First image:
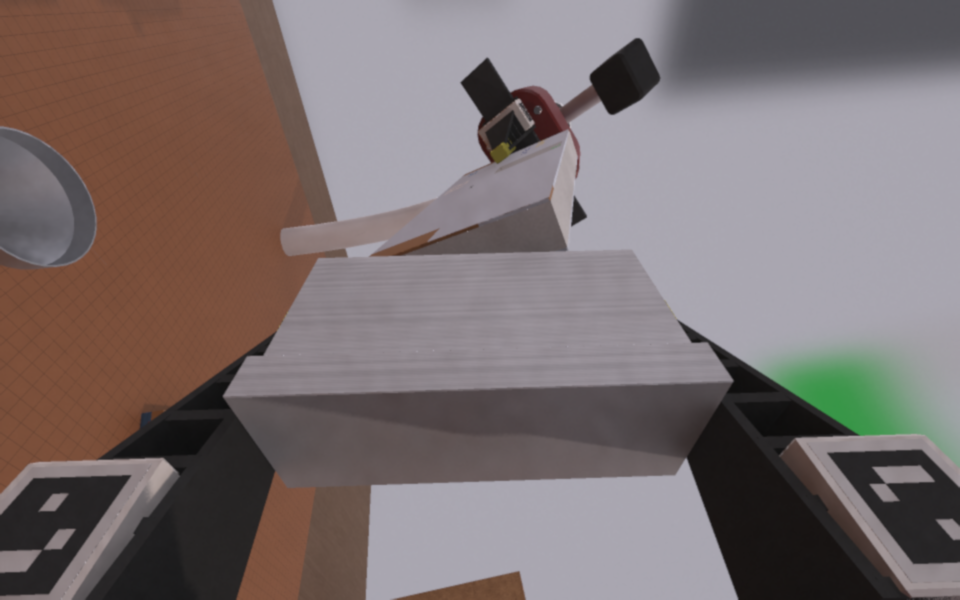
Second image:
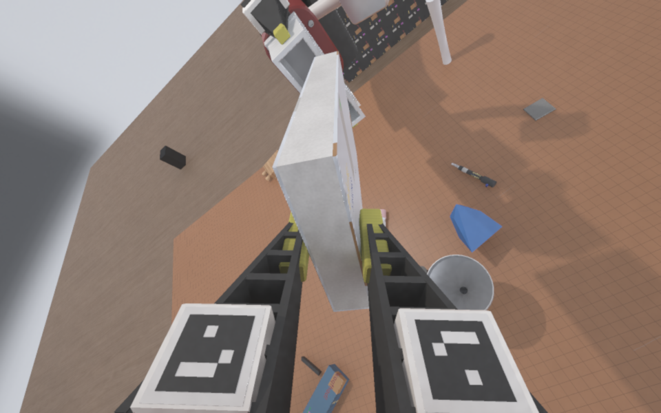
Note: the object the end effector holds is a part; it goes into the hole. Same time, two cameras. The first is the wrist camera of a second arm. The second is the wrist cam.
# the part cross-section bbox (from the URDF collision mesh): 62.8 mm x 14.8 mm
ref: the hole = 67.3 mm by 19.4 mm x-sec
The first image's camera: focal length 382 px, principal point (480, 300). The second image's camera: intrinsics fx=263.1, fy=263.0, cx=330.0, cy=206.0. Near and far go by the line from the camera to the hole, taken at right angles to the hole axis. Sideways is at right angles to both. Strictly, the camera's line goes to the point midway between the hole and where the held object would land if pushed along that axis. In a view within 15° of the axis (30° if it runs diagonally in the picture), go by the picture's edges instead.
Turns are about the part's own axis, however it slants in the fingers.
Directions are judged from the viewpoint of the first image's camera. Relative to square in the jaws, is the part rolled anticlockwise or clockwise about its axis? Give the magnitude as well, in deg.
13° clockwise
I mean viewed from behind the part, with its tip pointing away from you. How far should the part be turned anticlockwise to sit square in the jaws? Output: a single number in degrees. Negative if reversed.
-13
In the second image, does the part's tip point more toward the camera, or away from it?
away
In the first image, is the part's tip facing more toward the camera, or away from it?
toward
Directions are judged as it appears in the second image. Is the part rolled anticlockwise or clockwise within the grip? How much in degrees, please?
13° anticlockwise
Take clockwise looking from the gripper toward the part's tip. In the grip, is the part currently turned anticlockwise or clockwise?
anticlockwise
